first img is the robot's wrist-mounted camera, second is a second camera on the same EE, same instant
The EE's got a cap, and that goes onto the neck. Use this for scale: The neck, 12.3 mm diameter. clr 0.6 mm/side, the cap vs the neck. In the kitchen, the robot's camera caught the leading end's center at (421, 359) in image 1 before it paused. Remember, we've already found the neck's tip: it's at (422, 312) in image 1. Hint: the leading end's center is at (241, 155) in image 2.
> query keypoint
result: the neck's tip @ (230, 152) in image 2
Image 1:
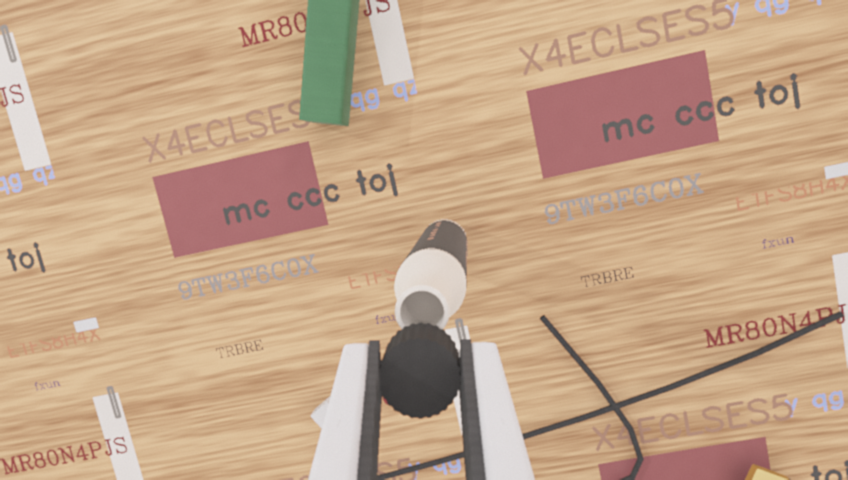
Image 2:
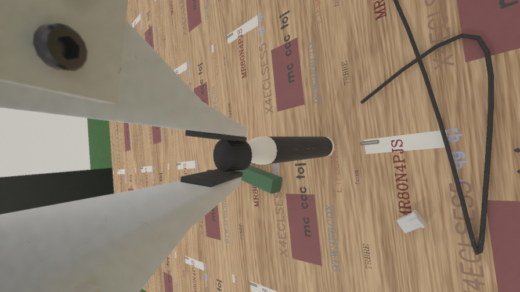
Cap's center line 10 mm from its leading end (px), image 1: (420, 373)
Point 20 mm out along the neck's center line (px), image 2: (201, 154)
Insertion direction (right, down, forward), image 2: [0.67, -0.03, 0.74]
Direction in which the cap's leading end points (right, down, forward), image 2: [0.69, 0.01, 0.73]
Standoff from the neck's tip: 0.1 cm
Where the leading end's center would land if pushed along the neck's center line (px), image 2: (242, 155)
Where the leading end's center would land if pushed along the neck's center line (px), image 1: (422, 358)
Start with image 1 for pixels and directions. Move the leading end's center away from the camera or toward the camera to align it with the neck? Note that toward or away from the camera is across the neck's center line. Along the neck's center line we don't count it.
Toward
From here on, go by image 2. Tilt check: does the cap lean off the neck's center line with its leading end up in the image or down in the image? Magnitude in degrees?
2.7° down
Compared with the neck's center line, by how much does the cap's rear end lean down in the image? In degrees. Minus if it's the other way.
-2.7
